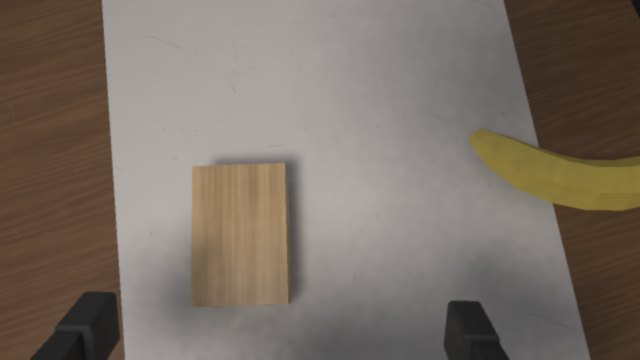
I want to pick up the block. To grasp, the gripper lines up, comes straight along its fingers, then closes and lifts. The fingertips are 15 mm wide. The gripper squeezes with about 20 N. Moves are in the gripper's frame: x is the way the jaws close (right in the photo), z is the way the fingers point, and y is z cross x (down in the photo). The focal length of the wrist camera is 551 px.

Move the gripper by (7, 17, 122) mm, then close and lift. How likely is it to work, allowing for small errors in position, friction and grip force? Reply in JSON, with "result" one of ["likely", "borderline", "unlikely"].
{"result": "unlikely"}
